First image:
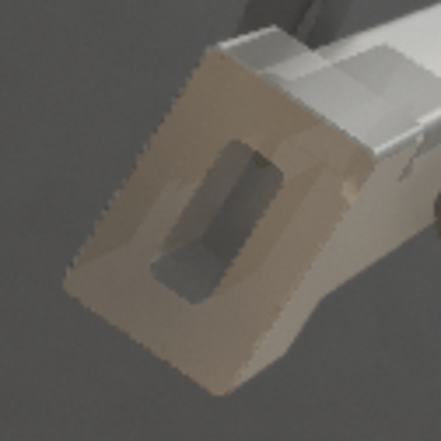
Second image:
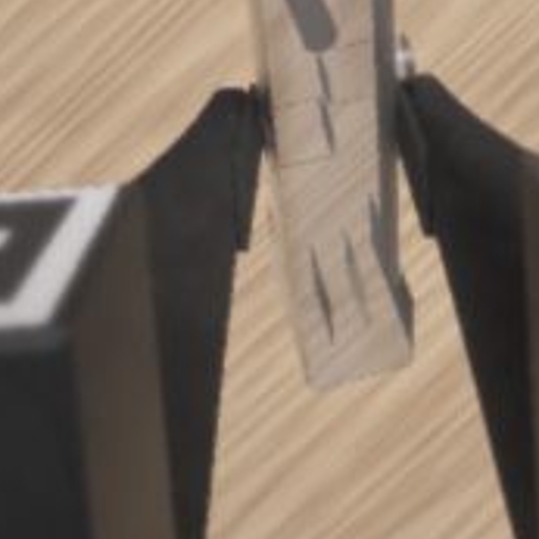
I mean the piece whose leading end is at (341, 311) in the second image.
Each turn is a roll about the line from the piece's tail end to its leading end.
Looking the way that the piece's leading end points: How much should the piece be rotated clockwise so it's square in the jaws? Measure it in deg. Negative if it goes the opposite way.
+13

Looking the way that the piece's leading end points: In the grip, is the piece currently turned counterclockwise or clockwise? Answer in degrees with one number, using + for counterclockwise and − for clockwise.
+13

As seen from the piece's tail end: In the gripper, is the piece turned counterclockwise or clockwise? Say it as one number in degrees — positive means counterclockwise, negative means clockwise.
+13

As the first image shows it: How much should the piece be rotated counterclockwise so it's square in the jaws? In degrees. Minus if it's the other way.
+13
